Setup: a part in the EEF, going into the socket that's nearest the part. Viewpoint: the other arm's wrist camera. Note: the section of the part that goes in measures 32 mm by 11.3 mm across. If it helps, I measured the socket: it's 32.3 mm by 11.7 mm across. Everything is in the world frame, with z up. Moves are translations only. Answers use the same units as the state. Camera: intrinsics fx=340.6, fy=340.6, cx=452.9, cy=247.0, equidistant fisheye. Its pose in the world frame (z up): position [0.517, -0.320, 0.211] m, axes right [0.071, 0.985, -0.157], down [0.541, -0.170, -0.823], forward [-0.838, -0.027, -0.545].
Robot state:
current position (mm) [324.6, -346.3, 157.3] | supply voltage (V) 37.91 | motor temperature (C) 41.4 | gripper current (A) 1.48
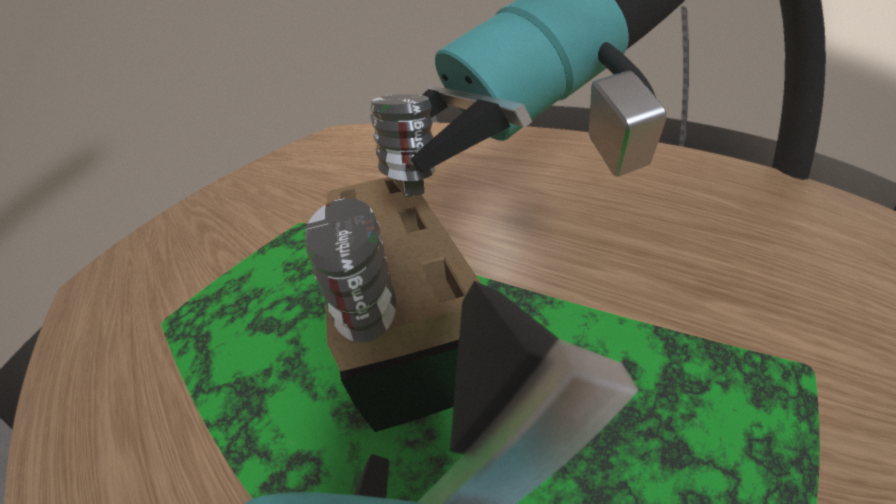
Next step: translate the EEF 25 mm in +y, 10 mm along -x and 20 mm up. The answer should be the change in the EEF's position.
[-10.0, 25.0, 20.0]
